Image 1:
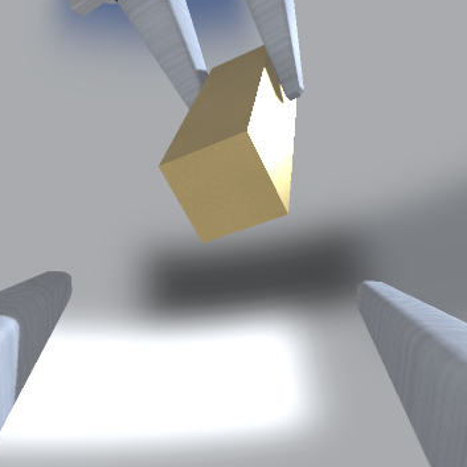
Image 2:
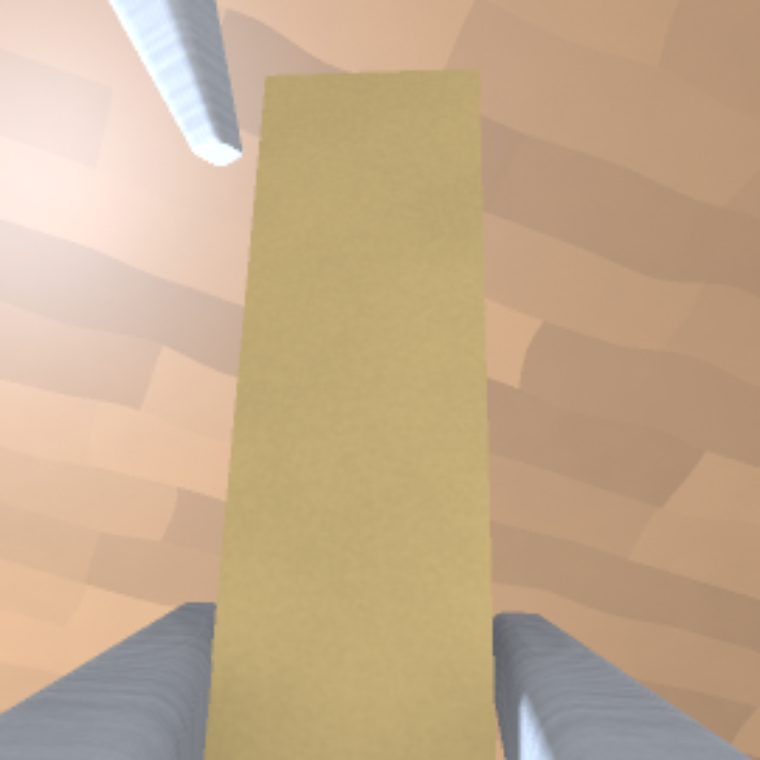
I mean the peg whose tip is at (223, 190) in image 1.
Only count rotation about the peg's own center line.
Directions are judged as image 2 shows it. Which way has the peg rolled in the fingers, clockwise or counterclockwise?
Counterclockwise

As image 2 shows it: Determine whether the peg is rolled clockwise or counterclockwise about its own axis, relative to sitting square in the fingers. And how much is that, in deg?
Counterclockwise, 5 deg

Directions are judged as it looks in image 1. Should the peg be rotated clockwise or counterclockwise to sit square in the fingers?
Counterclockwise

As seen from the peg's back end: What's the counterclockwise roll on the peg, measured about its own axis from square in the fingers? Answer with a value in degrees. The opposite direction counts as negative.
5
